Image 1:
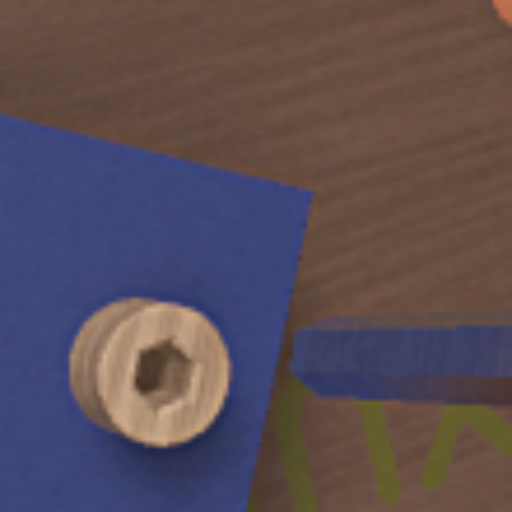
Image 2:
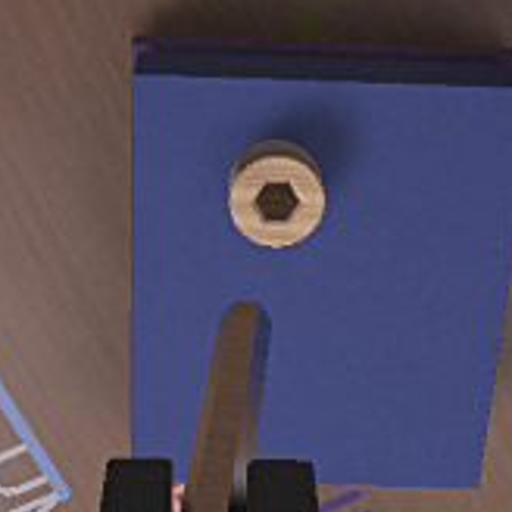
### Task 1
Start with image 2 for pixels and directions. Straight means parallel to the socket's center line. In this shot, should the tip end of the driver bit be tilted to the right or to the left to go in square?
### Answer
It should be tilted to the left.
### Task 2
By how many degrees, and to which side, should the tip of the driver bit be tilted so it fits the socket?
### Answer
6° to the left
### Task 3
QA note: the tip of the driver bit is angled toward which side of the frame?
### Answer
Right
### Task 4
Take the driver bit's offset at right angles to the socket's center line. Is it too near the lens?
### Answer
No
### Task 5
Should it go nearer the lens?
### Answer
Yes
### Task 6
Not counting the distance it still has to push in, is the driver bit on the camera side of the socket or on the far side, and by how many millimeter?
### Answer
On the far side, 3.5 mm.
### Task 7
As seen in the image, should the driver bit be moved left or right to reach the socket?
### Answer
Right
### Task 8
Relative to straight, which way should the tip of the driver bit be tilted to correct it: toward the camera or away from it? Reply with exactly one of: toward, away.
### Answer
away
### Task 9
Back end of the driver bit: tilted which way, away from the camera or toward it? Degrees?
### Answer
Away from the camera, 3°
